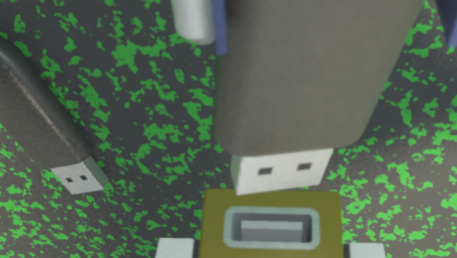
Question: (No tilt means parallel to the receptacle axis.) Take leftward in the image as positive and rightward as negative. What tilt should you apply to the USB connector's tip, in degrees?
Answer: -7°

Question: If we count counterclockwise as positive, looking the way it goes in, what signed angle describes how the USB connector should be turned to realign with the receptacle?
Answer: -14°

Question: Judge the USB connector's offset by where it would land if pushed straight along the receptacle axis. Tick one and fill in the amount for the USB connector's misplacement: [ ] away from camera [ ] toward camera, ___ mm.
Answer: Away from camera, 1.5 mm

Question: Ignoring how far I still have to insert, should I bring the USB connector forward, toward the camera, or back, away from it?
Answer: I should bring it forward.

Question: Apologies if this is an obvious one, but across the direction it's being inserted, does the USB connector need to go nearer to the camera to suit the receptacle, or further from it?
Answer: nearer

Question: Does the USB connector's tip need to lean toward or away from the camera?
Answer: It needs to lean toward the camera.

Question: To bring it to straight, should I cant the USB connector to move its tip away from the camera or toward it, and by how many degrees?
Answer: Tip toward the camera, 3°
